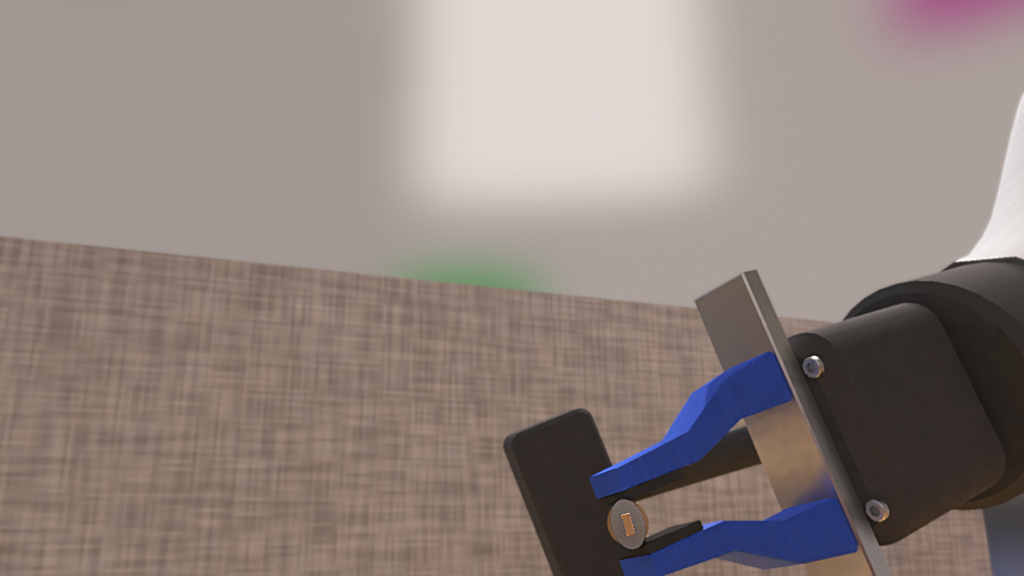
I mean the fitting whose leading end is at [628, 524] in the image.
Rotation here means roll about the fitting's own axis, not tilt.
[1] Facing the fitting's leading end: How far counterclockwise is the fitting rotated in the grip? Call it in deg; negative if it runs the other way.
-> -5.2

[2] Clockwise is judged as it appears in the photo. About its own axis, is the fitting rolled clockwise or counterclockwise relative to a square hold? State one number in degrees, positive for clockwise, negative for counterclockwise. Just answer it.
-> 5.2

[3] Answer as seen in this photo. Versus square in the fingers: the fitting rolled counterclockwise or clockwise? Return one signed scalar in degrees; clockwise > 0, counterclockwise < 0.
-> 5.2
